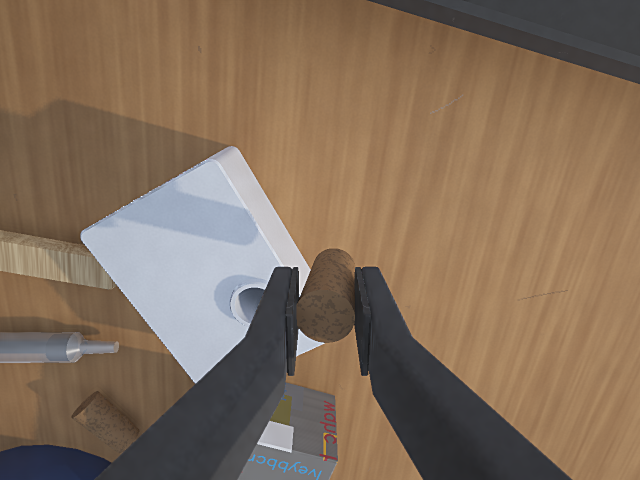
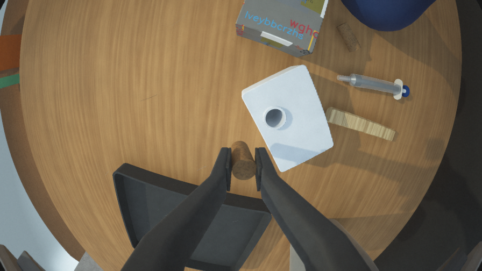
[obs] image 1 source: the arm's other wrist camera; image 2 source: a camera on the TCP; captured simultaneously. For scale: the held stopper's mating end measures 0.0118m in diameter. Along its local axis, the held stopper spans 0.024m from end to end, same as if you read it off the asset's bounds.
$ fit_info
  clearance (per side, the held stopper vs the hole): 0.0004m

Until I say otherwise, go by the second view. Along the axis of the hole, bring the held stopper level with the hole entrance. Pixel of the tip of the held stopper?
[239, 142]
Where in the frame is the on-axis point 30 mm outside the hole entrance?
[286, 134]
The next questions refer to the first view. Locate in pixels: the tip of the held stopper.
[334, 267]
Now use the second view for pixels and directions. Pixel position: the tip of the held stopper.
[239, 149]
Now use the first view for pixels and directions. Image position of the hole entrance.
[255, 306]
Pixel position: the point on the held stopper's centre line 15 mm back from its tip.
[328, 295]
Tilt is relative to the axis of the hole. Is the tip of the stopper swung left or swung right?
It's swung right.
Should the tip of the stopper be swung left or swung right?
It should be swung left.
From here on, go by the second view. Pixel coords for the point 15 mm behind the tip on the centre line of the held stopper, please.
[242, 160]
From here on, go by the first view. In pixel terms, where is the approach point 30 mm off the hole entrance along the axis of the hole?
[235, 372]
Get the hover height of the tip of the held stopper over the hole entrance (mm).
10
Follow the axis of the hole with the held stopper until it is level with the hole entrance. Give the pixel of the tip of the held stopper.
[333, 253]
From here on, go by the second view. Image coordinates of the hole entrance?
[274, 118]
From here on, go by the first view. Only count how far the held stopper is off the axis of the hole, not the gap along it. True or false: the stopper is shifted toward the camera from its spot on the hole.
True
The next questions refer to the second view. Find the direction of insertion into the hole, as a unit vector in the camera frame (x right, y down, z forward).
[0.00, -0.35, 0.94]
